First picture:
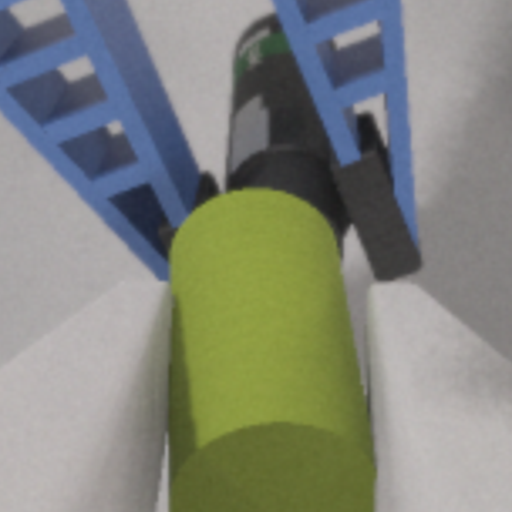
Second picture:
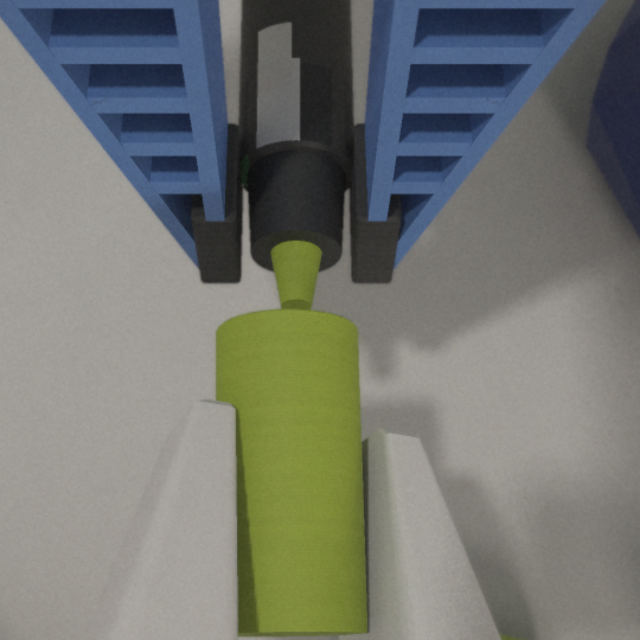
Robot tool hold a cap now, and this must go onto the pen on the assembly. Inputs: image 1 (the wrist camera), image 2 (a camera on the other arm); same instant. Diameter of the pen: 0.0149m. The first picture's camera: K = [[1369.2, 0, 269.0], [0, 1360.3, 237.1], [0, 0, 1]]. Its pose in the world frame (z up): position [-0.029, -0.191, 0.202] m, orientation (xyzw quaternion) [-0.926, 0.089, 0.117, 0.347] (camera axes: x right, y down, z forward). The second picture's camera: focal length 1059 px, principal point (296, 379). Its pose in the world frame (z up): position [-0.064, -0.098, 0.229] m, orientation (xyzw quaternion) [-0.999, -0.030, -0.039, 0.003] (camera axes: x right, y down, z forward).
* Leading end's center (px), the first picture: (254, 259)
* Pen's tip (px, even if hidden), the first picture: (291, 283)
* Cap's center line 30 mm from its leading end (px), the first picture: (269, 435)
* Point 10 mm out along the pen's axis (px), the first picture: (292, 324)
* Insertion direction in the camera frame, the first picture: [0.00, -0.44, 0.90]
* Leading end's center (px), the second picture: (287, 331)
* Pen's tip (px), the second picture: (296, 306)
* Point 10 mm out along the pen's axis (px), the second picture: (296, 370)
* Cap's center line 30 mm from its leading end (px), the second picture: (289, 558)
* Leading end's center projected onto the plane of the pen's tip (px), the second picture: (287, 278)
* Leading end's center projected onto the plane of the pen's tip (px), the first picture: (255, 228)

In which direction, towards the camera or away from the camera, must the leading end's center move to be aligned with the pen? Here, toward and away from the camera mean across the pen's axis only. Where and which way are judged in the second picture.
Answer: Away

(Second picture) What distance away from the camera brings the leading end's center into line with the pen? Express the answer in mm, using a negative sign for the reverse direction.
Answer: +8.3

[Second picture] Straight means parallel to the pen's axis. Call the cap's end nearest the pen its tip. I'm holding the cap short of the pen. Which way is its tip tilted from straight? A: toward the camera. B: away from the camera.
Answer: A

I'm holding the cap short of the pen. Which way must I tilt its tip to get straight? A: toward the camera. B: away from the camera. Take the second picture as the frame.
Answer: B

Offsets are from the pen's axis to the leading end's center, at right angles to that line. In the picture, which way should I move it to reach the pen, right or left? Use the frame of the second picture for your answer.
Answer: right

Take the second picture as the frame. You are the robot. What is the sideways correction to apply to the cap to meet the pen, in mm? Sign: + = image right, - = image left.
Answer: +1.3 mm

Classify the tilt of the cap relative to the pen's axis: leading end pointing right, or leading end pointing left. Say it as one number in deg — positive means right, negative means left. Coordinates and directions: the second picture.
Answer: -1

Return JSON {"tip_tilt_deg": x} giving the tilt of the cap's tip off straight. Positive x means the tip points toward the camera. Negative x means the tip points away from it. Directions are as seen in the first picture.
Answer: {"tip_tilt_deg": 6}

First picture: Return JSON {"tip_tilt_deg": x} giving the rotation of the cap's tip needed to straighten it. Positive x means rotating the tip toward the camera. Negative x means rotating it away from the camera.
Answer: {"tip_tilt_deg": -6}

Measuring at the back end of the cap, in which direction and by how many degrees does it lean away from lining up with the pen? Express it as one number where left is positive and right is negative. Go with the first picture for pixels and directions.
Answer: -4°

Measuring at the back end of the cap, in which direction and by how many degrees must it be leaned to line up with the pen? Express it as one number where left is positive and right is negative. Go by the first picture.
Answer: +4°

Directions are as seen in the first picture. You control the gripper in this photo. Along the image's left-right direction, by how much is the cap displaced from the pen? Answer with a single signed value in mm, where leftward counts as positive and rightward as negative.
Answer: +4.3 mm
